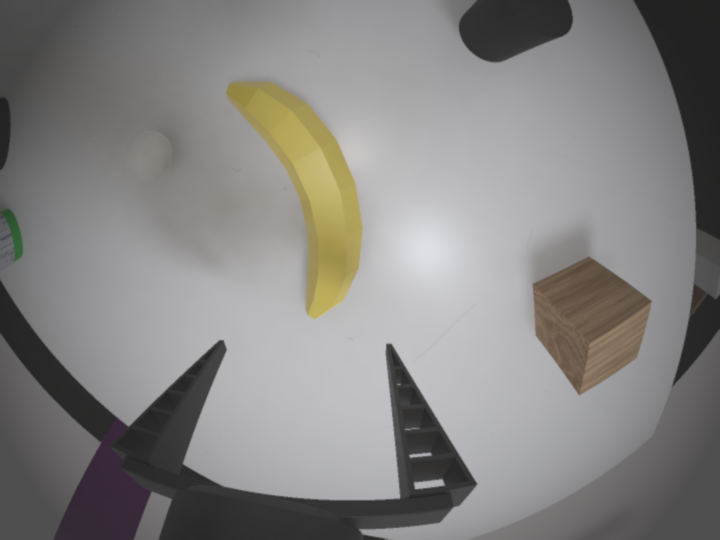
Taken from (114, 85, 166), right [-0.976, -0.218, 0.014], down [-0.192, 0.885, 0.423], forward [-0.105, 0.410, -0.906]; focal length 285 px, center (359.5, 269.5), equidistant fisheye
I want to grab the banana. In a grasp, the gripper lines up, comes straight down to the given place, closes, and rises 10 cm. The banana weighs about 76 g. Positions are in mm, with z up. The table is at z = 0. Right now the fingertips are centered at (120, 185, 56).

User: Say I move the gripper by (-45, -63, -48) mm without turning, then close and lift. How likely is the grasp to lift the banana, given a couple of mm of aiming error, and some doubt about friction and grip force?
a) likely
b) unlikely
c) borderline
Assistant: b
